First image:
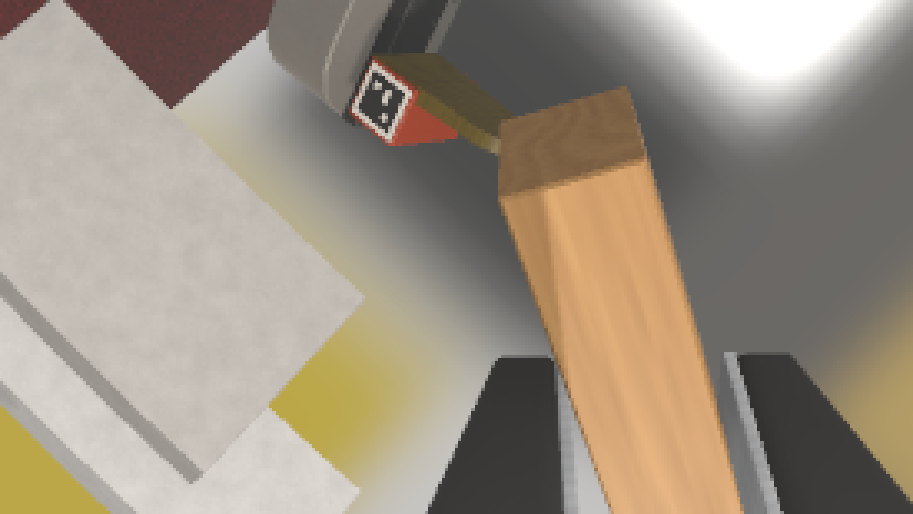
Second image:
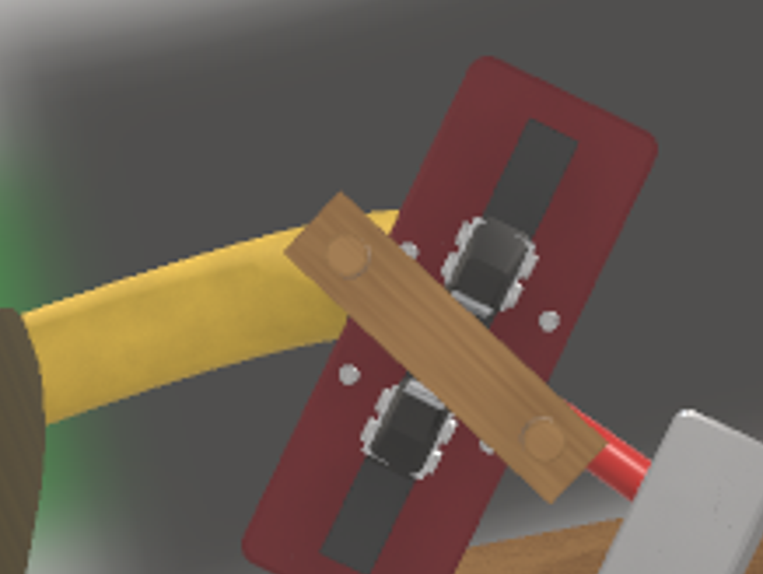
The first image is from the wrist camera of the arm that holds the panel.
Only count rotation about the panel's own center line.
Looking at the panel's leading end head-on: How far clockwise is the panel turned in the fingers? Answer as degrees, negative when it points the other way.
17.5
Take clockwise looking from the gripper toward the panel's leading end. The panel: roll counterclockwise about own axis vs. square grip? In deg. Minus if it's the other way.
17.5
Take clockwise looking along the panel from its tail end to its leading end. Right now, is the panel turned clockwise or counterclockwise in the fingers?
Counterclockwise
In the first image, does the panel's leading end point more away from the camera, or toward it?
Away
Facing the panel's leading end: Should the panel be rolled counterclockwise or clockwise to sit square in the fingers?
Counterclockwise
